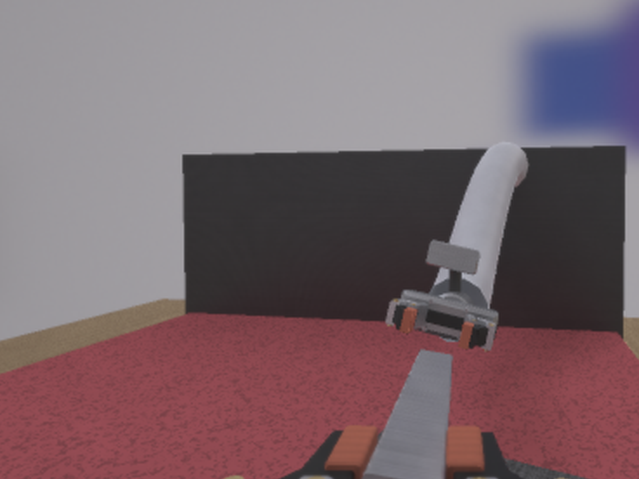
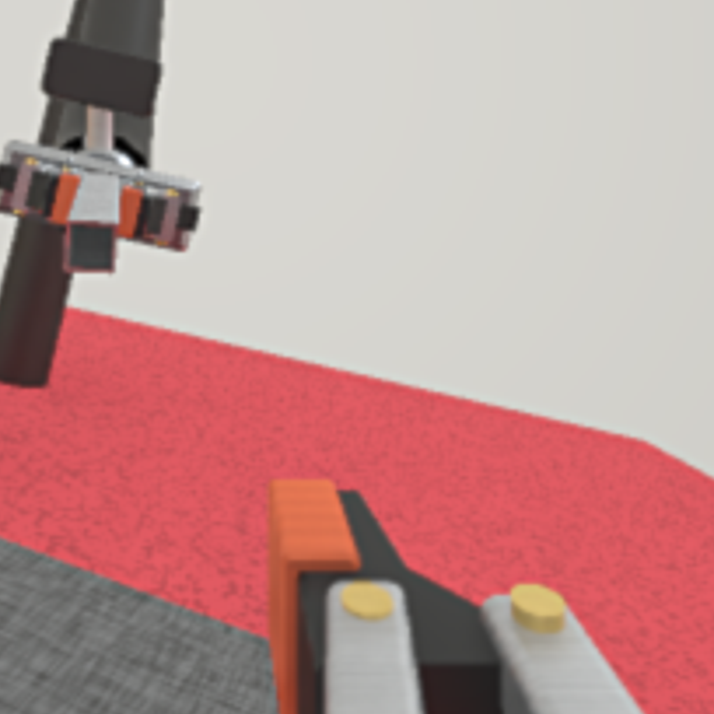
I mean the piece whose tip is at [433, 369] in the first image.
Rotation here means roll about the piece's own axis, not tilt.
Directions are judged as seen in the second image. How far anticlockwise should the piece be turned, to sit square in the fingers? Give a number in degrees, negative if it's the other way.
-10

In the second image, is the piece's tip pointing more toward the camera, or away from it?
toward
